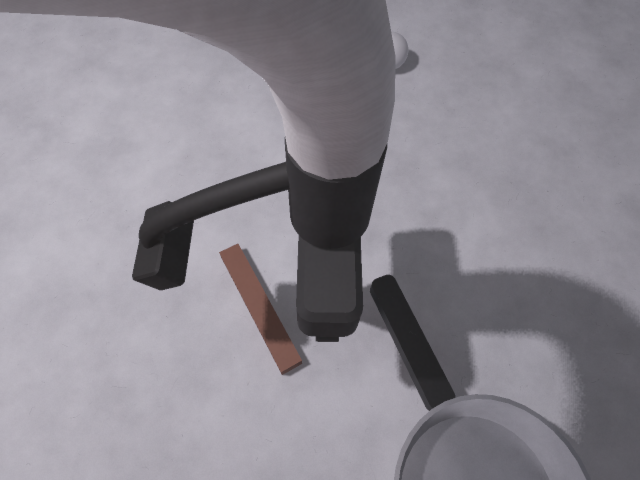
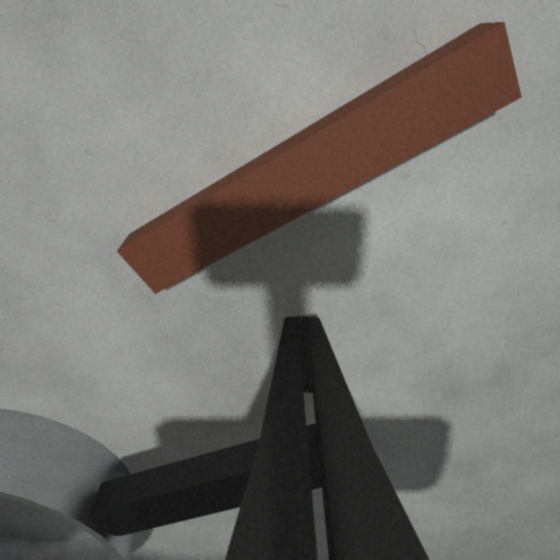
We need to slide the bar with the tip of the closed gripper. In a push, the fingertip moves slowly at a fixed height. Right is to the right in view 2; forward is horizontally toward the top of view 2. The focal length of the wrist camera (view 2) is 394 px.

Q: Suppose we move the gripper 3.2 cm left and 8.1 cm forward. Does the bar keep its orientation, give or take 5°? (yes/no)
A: no

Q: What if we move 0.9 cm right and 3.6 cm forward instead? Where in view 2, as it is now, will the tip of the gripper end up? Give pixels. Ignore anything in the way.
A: (331, 236)

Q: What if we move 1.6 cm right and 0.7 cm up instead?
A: (344, 332)
